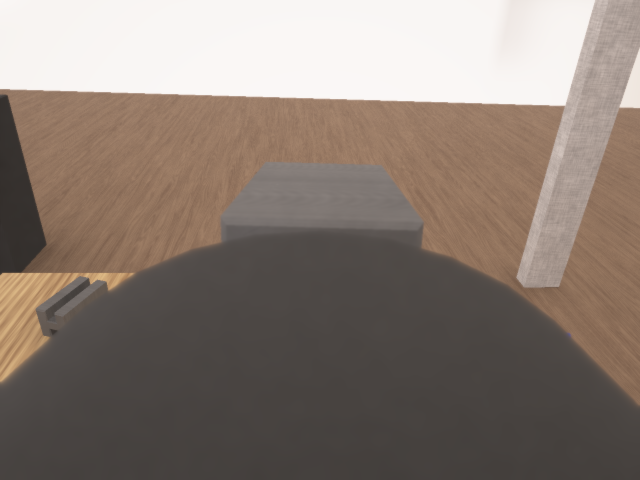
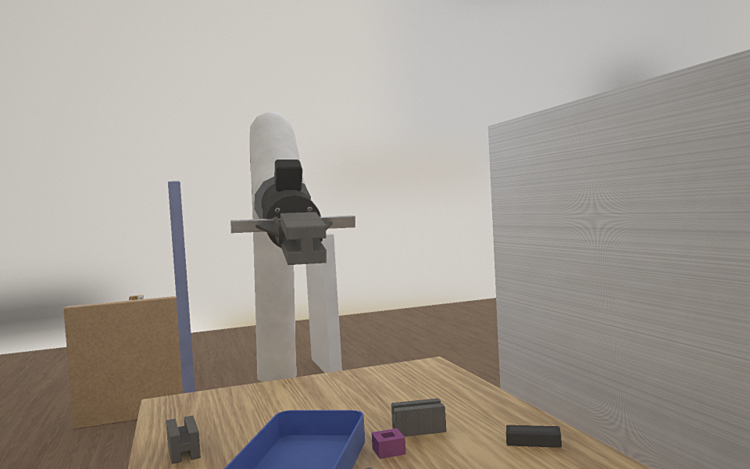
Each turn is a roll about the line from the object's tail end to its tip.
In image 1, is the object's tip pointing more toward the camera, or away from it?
Away
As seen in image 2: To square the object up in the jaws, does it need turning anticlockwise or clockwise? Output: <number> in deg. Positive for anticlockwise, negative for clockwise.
0
